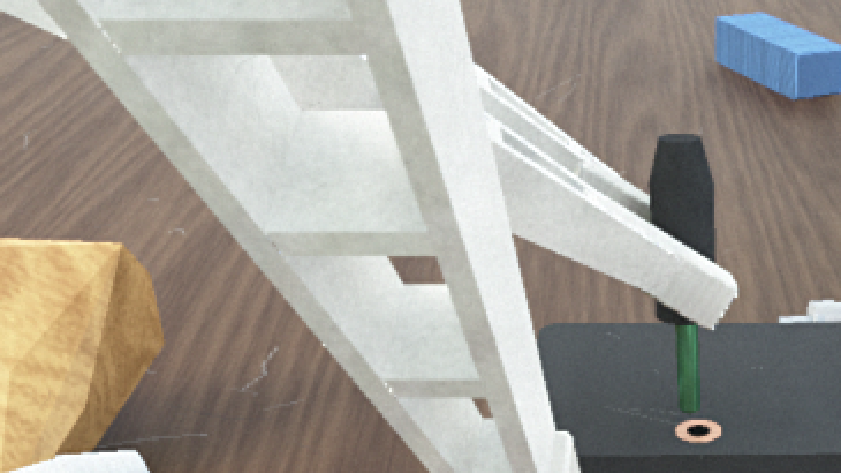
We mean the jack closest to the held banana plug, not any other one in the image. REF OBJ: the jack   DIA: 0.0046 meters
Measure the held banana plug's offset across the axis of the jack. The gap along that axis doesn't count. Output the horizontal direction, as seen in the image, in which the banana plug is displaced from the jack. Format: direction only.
left
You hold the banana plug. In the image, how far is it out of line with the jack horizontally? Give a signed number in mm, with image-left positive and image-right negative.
+2 mm
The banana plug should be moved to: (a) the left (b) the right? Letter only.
b
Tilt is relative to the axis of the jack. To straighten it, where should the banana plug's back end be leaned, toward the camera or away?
It should be leaned toward the camera.
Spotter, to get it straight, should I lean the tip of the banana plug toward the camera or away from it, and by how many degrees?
Away from the camera, 5.2°
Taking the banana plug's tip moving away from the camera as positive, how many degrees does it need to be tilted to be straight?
5.2°
